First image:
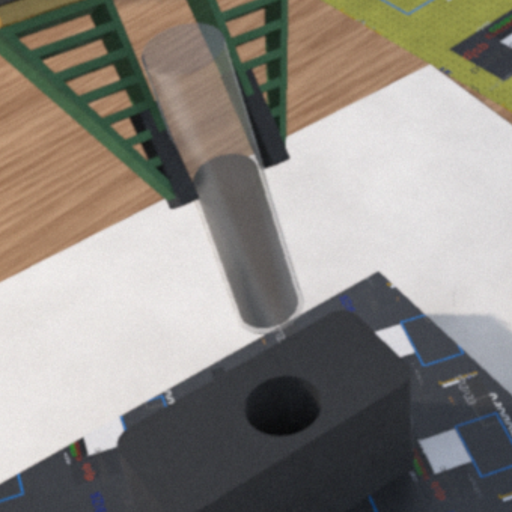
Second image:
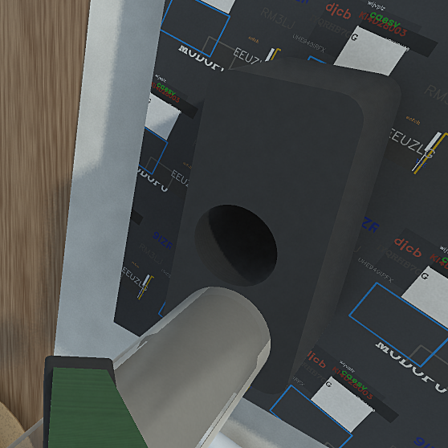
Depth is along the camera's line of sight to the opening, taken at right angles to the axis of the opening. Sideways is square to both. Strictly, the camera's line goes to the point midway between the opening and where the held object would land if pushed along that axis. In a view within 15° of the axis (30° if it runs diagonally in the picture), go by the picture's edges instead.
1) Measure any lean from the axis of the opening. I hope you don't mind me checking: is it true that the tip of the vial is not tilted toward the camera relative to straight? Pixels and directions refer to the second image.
Yes
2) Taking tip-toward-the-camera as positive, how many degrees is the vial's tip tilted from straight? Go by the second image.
-7 degrees
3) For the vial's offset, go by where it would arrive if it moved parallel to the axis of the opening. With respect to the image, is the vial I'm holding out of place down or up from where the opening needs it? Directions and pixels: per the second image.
down
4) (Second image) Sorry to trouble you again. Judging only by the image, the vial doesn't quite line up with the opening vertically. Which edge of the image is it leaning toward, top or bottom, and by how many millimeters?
Bottom, 15.7 mm
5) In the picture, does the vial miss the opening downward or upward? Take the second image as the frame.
It misses downward in the picture.
